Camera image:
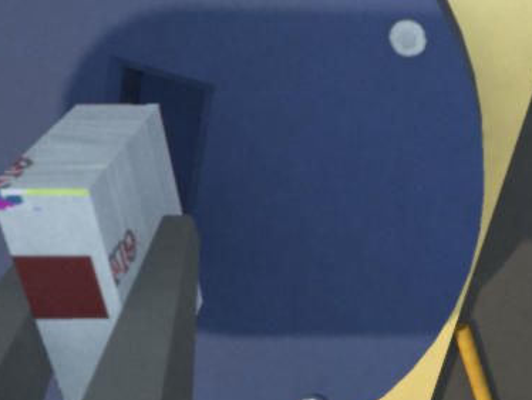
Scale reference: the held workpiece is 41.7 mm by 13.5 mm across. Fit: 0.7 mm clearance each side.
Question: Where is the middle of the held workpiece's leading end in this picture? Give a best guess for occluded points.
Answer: (146, 208)
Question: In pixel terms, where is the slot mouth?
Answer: (146, 185)
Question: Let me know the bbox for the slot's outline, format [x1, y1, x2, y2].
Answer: [95, 68, 202, 289]
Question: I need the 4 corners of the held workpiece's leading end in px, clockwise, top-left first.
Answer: (83, 104), (157, 105), (200, 297), (136, 298)
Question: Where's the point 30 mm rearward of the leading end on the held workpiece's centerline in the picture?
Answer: (82, 302)
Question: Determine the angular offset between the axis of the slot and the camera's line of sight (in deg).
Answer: 29°
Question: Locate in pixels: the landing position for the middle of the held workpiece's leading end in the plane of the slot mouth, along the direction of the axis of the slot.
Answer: (163, 190)
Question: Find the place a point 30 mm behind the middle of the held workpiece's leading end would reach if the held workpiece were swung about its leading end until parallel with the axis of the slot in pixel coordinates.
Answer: (76, 281)
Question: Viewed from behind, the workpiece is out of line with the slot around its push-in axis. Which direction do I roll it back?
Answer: Clockwise
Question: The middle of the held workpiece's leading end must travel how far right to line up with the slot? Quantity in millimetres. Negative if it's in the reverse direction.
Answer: -3
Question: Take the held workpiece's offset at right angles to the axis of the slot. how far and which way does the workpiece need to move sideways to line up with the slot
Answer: 3 mm left
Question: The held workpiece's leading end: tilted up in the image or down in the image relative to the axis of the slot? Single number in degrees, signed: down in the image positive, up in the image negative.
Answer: -7
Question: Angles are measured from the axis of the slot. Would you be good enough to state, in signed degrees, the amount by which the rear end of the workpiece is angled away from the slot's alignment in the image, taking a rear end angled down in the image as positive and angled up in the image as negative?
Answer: +7°
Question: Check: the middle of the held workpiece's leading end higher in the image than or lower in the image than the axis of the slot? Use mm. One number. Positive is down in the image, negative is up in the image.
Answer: 1
